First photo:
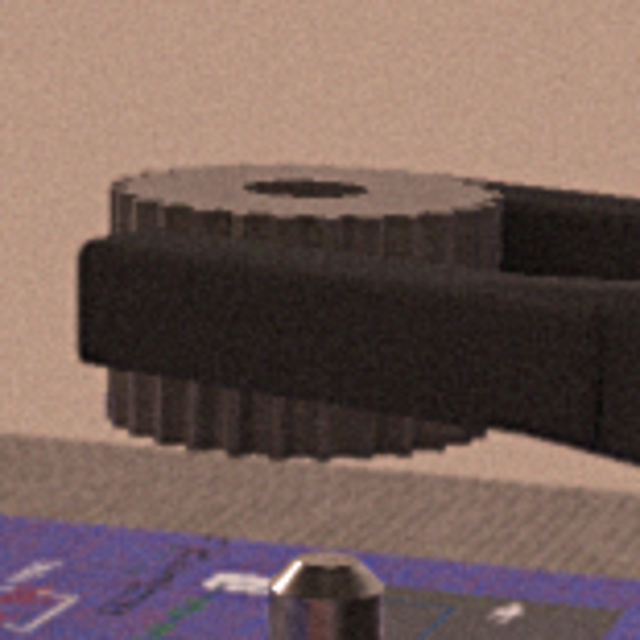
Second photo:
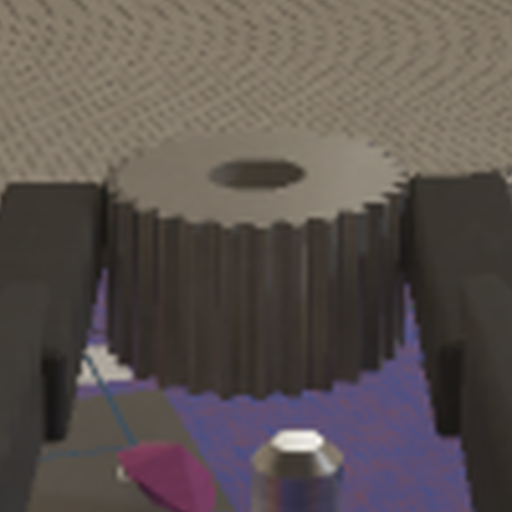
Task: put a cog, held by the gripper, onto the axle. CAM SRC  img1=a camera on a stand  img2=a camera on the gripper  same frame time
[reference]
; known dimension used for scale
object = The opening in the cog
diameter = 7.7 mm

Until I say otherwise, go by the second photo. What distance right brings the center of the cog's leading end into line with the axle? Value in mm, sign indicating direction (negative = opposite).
3.6
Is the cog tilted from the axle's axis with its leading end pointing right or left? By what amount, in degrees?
0°
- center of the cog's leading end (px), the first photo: x=299, y=419
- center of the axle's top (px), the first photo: x=327, y=558
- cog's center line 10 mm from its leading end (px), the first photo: x=304, y=257
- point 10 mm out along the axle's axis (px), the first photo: x=331, y=403
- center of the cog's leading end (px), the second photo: x=255, y=337
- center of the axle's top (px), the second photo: x=297, y=440
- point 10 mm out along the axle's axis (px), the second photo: x=300, y=331
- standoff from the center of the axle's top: 9.5 mm
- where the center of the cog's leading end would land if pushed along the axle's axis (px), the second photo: x=253, y=441
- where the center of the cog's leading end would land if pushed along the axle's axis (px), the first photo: x=295, y=570
